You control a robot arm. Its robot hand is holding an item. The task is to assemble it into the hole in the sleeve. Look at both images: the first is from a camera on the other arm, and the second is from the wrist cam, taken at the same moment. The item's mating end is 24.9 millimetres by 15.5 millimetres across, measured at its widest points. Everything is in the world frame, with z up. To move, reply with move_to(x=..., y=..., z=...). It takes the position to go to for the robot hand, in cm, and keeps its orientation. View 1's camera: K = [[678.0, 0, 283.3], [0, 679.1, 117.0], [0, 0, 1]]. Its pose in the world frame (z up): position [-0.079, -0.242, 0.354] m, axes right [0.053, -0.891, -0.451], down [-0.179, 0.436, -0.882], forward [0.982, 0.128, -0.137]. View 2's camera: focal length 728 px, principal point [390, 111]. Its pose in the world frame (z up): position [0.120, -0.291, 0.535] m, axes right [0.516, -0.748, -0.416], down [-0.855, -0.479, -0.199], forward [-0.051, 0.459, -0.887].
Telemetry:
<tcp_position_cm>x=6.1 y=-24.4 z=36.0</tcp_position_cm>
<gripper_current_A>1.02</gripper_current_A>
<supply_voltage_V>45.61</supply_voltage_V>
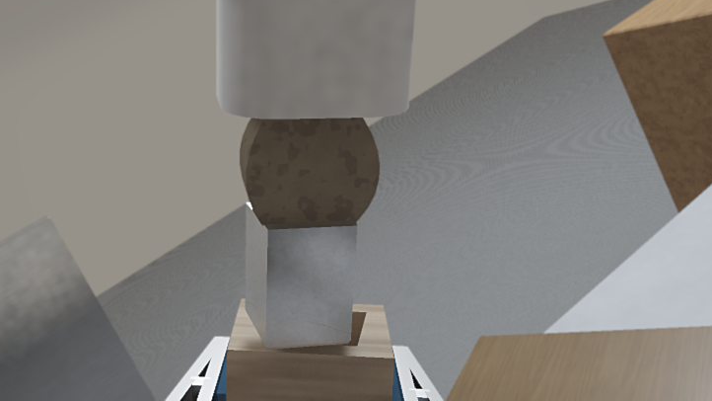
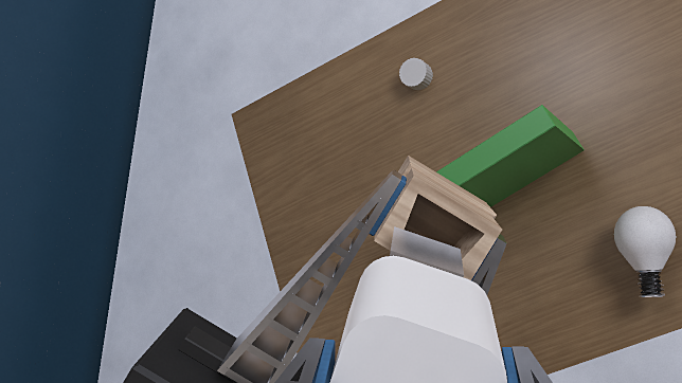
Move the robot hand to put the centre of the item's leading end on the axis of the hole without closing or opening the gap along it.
move_to(x=7.0, y=-24.6, z=35.9)
